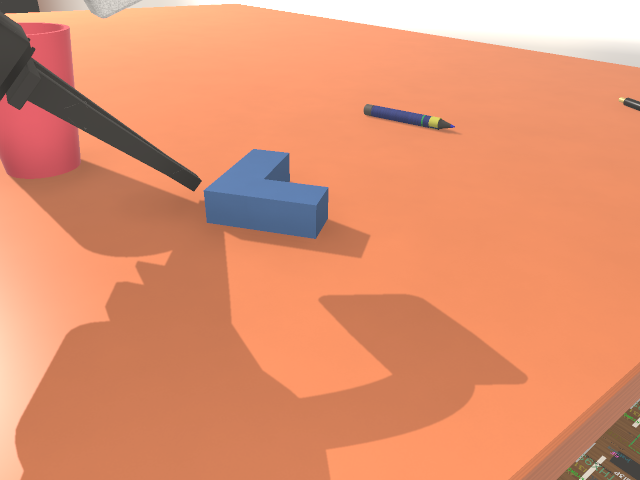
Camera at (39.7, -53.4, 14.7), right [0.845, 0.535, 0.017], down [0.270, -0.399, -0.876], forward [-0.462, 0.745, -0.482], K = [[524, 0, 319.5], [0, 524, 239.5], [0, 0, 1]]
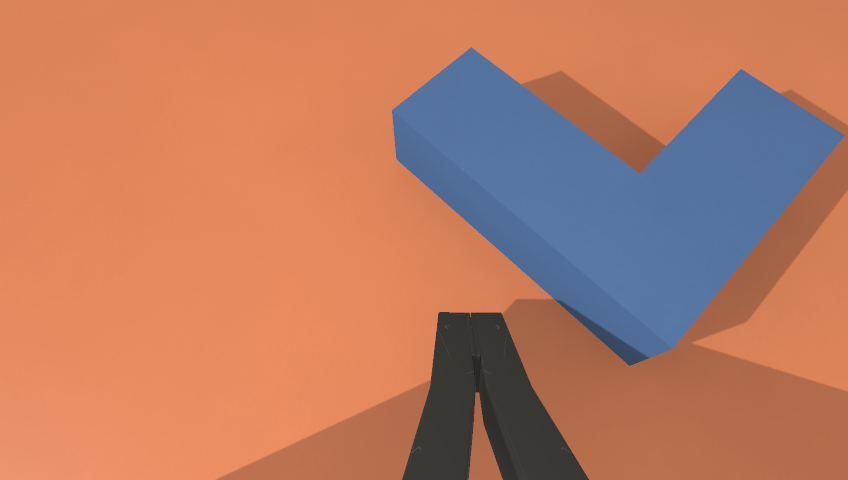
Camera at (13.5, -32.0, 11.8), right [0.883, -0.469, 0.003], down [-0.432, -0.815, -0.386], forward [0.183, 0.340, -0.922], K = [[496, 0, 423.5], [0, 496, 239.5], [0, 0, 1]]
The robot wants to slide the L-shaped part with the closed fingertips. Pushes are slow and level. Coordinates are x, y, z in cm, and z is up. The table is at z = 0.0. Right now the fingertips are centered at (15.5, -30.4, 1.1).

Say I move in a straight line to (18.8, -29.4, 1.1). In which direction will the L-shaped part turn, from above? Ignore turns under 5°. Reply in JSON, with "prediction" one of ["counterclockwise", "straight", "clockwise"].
{"prediction": "straight"}

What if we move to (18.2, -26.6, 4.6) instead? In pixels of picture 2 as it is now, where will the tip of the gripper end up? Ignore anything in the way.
(506, 45)

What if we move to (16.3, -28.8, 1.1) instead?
(462, 253)
